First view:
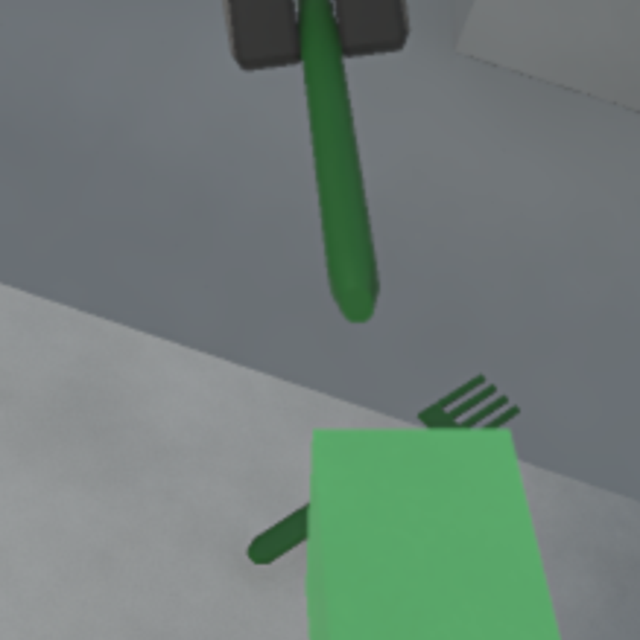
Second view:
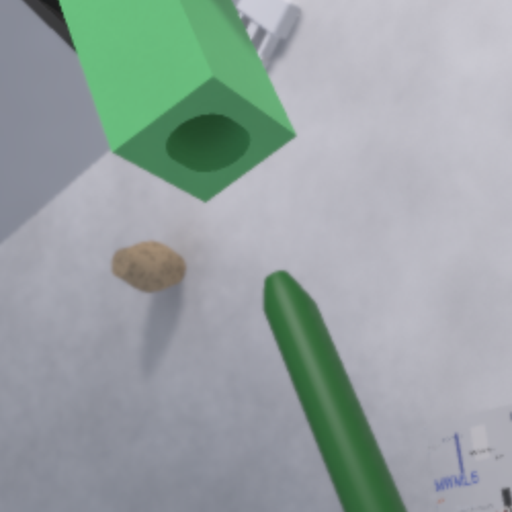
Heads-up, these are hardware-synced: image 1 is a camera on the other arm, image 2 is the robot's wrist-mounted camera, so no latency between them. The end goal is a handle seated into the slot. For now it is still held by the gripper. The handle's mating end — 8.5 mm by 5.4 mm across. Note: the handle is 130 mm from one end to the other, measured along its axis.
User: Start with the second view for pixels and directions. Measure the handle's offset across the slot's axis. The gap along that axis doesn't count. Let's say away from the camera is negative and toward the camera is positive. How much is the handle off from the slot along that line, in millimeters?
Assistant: +1.0 mm
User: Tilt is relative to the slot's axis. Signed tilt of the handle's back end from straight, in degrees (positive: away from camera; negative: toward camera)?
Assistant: -2.4°
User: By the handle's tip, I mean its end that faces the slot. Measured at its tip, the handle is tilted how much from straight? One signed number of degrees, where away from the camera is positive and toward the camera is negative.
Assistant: +2.4°
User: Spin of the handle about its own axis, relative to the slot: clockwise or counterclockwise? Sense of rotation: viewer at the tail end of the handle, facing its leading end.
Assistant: clockwise
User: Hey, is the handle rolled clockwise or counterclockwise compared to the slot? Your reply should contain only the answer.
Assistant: clockwise
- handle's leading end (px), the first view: (357, 305)
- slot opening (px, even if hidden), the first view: (404, 511)
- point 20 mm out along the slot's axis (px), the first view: (379, 341)
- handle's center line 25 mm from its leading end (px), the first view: (335, 148)
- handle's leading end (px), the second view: (279, 281)
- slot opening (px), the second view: (209, 143)
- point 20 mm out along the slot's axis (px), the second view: (257, 260)
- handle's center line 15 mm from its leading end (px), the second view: (322, 384)
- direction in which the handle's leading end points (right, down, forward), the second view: [-0.41, -0.72, 0.56]
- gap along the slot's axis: 24.6 mm
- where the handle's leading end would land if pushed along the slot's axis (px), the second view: (217, 135)
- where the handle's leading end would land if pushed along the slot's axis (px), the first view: (384, 508)
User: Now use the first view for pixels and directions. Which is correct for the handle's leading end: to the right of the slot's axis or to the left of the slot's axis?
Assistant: left
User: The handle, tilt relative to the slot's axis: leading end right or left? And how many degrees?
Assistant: 0.3° right
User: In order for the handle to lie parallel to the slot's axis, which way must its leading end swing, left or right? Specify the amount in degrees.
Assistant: 0.3° left
